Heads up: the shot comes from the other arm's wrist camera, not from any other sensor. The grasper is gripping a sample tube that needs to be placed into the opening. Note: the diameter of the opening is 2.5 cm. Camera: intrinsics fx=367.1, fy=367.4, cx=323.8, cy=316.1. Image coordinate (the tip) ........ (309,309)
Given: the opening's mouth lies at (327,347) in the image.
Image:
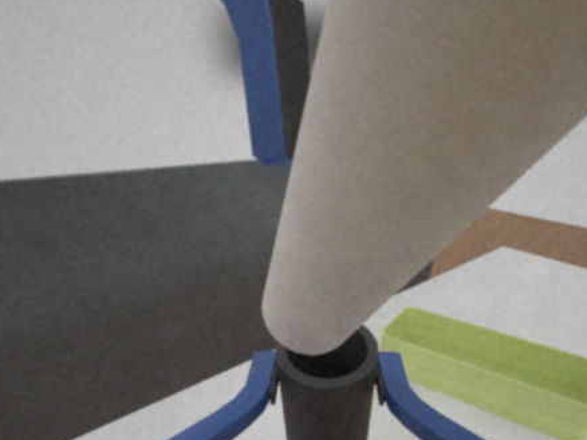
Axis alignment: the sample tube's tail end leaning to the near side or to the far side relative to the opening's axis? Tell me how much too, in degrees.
Near side, 30.8 degrees
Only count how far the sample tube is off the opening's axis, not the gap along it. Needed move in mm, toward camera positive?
-6.0 mm
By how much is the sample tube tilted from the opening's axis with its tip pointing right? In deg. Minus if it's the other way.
-13.0
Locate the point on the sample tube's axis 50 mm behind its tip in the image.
(382,181)
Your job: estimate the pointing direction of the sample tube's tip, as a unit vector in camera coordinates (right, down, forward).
[-0.23, 0.32, 0.92]
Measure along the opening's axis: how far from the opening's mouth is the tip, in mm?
19.7 mm
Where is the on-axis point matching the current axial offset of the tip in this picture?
(327,295)
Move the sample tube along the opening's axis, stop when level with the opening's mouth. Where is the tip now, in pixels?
(311,362)
